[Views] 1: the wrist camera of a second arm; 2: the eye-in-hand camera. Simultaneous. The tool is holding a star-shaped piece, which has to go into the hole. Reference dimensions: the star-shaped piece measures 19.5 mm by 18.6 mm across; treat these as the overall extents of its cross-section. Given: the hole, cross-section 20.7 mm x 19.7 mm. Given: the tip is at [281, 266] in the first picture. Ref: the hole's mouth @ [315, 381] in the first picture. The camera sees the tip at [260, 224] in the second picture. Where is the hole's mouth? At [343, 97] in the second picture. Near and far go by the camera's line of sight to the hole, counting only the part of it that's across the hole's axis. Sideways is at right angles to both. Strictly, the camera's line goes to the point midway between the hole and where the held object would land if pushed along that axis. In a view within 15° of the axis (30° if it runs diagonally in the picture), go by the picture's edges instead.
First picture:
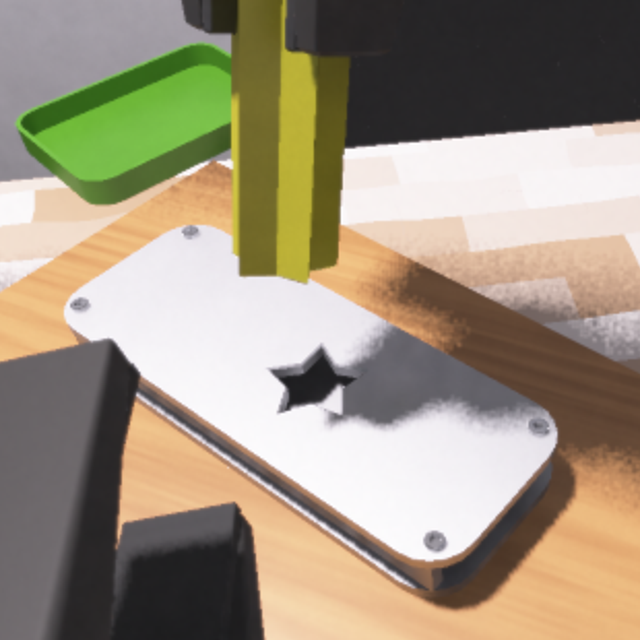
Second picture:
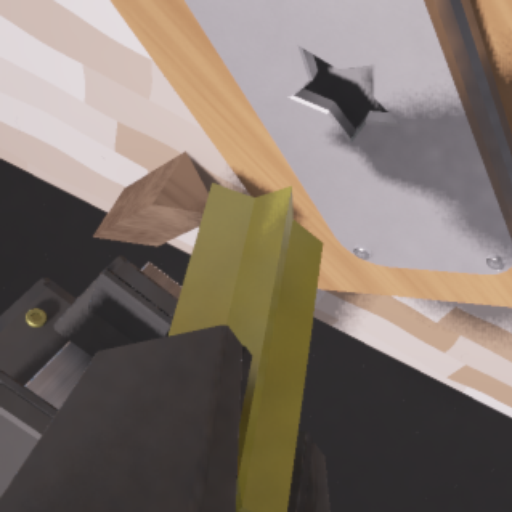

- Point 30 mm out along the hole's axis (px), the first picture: [294, 270]
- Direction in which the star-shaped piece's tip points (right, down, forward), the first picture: [-0.11, 0.86, 0.49]
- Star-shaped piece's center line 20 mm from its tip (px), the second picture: [242, 312]
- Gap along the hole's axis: 31.2 mm
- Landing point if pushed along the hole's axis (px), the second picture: [332, 91]
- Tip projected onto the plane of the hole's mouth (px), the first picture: [305, 383]
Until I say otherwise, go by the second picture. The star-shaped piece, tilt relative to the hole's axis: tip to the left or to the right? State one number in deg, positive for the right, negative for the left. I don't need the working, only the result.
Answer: -10
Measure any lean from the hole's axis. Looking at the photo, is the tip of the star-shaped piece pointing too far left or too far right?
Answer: It's pointing too far left.
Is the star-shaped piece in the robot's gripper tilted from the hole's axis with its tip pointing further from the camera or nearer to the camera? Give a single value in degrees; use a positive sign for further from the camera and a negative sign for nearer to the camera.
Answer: 20
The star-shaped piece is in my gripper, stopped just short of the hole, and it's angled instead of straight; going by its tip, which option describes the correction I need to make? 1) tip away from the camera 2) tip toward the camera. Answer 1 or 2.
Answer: 2
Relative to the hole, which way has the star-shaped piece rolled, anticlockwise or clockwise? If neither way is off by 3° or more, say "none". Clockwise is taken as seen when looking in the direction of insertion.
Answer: none
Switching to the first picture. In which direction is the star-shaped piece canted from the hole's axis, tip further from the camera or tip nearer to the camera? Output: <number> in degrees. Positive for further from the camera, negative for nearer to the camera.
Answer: -19
